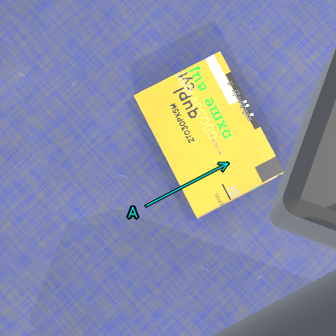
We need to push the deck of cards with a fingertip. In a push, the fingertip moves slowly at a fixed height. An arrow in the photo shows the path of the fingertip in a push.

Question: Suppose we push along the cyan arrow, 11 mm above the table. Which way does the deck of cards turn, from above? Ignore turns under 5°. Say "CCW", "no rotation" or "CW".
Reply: CCW
